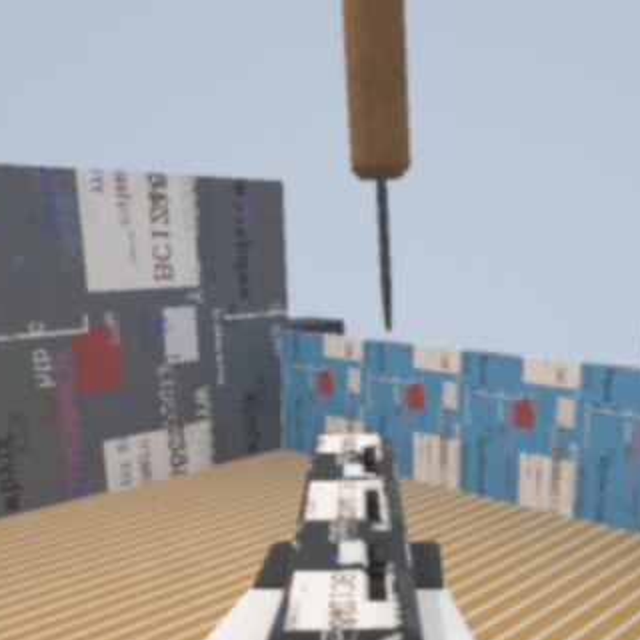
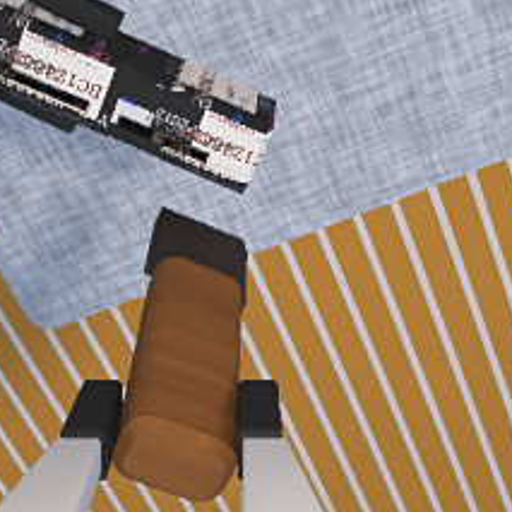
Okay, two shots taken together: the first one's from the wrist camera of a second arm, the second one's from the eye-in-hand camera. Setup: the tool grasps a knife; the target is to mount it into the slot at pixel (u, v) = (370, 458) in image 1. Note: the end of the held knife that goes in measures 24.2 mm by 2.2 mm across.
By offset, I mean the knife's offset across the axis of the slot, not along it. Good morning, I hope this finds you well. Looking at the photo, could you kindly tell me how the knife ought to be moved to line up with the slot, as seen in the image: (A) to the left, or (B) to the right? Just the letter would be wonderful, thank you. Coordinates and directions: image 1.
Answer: A
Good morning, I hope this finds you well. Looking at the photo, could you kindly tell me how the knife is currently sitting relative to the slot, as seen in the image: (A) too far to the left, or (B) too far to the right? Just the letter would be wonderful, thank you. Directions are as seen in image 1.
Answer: B
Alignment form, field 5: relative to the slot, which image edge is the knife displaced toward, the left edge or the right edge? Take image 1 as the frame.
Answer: Right edge
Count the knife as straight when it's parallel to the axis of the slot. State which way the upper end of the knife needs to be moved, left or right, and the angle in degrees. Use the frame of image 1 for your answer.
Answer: Right, 2 degrees
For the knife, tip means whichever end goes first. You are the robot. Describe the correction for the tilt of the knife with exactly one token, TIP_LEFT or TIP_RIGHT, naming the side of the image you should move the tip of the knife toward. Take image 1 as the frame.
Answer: TIP_LEFT
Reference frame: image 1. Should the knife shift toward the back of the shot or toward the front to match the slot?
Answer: Toward the front
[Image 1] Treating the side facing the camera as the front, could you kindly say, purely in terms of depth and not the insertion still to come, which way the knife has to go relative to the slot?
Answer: Toward the front
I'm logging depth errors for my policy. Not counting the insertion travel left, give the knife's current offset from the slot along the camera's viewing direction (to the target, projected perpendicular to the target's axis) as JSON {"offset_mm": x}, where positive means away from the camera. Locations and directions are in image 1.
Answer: {"offset_mm": 17.1}
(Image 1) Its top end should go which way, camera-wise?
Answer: Toward the camera.
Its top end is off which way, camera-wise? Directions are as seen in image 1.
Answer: Away from the camera.
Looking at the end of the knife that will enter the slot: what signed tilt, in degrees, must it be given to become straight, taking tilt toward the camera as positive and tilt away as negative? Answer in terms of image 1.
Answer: -2°
